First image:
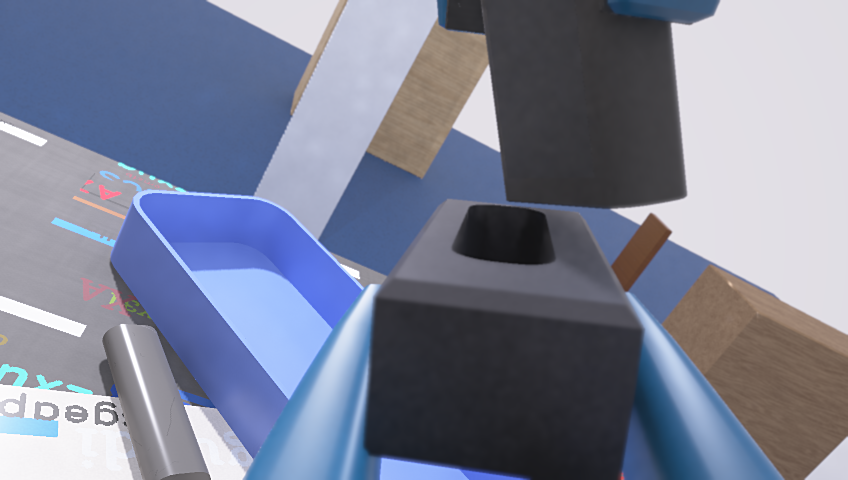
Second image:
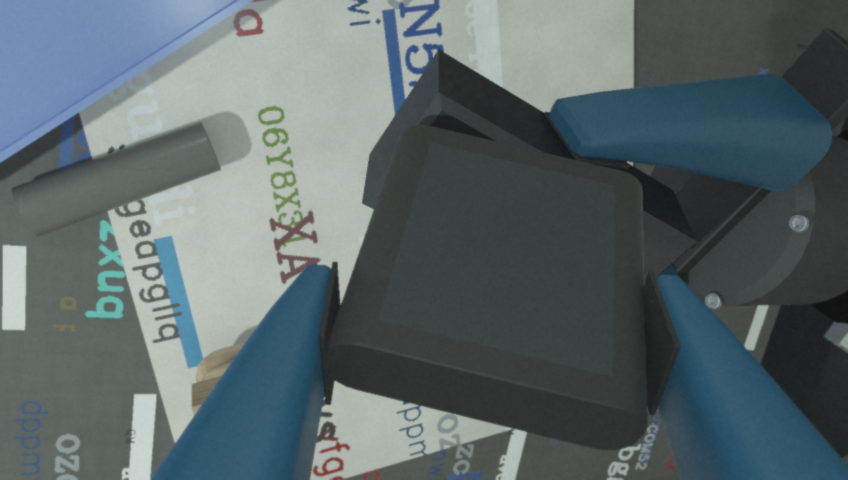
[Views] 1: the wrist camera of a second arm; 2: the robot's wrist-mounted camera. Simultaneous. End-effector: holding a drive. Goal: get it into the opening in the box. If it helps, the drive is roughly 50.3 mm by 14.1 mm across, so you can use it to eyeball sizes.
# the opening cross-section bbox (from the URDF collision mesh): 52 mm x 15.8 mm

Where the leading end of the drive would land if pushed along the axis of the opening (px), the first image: (579,228)
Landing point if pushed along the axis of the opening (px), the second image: (514,158)
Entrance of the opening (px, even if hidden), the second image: (508,219)
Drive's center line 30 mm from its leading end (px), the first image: (564,34)
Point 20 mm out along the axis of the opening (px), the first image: (517,114)
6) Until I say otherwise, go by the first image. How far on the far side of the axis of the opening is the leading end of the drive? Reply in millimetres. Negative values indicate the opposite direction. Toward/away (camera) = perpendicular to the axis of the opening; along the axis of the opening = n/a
9.1
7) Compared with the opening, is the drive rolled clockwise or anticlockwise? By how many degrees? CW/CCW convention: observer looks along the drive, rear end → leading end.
Anticlockwise, 23°
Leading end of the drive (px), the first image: (582,199)
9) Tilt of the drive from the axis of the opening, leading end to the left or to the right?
Right
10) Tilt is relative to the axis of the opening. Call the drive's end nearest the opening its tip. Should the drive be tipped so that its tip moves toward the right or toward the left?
Its tip should move toward the left.
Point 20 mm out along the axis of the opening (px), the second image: (516,279)
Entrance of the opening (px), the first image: (505,228)
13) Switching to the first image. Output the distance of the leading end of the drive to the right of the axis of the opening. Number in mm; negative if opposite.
13.2
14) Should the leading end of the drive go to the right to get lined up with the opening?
No
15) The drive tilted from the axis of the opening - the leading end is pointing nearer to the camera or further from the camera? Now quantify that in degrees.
Nearer, 3°
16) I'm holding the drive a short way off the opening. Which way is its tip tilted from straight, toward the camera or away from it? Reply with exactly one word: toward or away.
toward
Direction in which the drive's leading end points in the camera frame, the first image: [0.14, 0.98, 0.12]
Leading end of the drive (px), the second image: (516,173)
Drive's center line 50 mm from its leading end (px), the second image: (483,386)
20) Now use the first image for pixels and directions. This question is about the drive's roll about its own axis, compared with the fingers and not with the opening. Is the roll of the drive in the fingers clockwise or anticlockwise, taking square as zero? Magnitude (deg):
Clockwise, 6°
